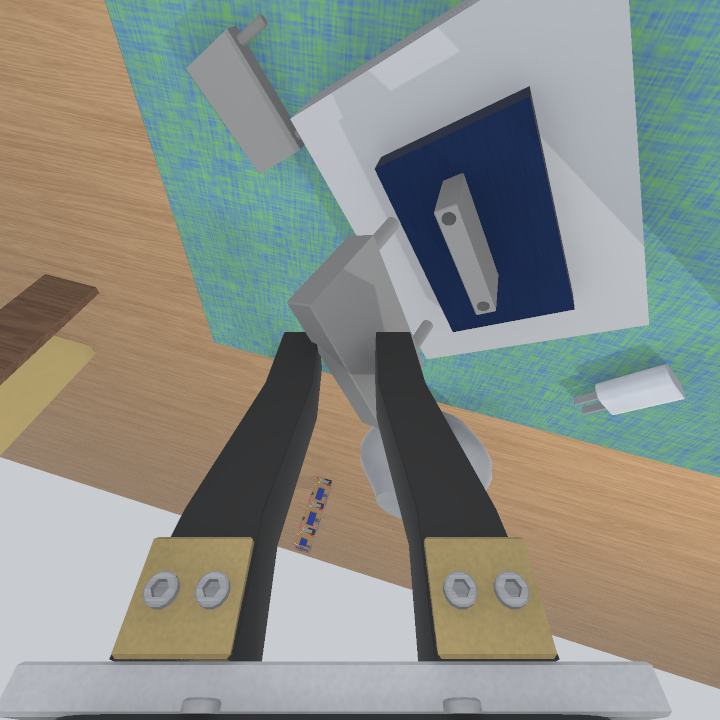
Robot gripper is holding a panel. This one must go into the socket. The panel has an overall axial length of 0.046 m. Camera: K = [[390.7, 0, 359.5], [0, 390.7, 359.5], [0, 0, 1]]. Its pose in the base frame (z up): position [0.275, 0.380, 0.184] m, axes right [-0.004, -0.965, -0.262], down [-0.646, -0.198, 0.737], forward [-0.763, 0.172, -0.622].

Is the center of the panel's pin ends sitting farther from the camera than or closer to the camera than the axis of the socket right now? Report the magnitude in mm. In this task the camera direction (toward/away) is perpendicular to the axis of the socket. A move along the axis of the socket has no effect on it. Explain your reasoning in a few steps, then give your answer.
Leading end at (413, 278), socket at (467, 266)
Gap along the axis ≈ 24.2 mm
Pushed straight in, it lands at (424, 240)
Its miss has a component of 18.5 px closer to the camera
Scale that way ≈ 2.22 px/mm
Offset = 18.5 / 2.22 = 8.3 mm
=> 8.3 mm closer
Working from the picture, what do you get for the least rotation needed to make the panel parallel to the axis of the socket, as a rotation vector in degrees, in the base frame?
[17, 7, 0]
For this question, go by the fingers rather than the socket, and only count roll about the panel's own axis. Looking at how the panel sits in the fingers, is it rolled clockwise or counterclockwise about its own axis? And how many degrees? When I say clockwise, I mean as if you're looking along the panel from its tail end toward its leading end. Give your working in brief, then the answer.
Across its leading end, its midline runs from (391, 216) to (429, 327)
Square in the fingers, that would run from (422, 221) to (406, 320)
So it's rolled about 25° counterclockwise
=> 25 deg counterclockwise
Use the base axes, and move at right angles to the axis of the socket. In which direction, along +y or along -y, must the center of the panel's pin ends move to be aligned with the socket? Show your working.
Move right ≈ 18.5 mm, along [-0.02, -1.00, 0.00]
Move farther from the camera ≈ 8.3 mm, along [-1.00, 0.02, 0.00]
y: 18.5 × -1.0 + 8.3 × 0.02 = -18.3 mm
=> -y
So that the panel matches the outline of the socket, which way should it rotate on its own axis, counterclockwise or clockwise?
Counterclockwise
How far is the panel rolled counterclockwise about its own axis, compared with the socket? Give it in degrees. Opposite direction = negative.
-7
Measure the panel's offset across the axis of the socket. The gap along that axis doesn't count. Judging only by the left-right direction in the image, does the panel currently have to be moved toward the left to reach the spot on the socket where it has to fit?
No
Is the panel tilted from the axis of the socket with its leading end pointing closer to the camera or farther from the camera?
Closer
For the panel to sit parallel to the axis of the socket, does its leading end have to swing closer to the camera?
No
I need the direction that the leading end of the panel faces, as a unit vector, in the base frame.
[0.11, -0.29, -0.95]
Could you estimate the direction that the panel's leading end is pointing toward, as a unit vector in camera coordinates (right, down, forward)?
[0.53, -0.72, 0.46]
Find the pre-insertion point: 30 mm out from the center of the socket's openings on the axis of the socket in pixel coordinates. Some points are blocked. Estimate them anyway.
(459, 316)
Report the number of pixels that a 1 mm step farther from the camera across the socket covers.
2.2
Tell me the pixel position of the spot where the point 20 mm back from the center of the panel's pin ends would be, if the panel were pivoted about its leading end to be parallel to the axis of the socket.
(401, 316)
